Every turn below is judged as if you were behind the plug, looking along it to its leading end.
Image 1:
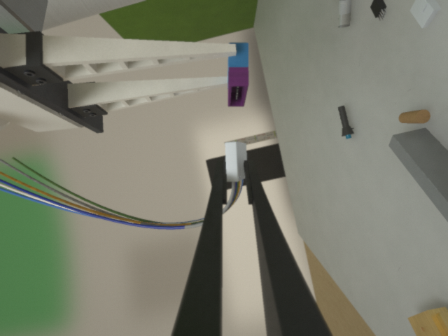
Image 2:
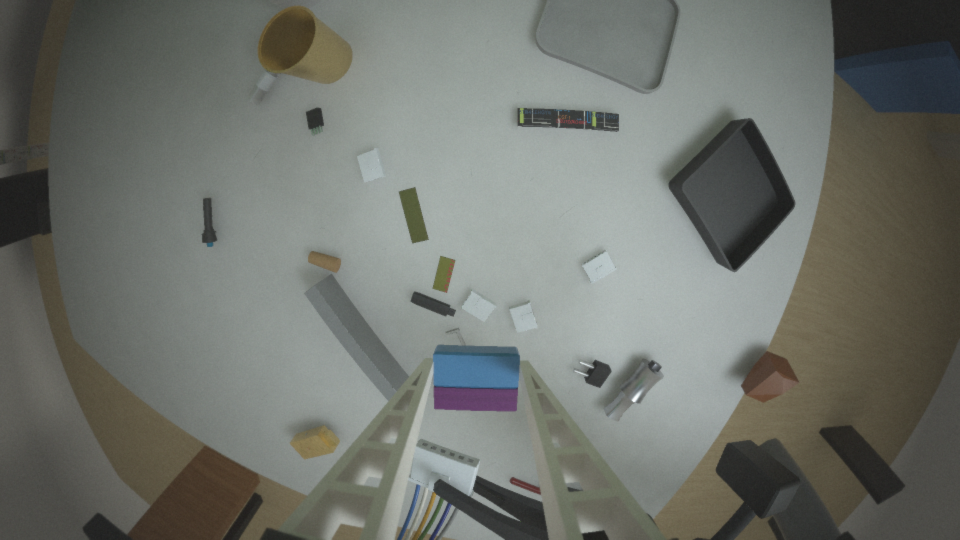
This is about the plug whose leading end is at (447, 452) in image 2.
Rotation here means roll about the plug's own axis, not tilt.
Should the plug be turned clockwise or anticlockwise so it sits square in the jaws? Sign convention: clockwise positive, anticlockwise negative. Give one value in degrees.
+16
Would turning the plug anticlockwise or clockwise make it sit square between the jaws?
clockwise
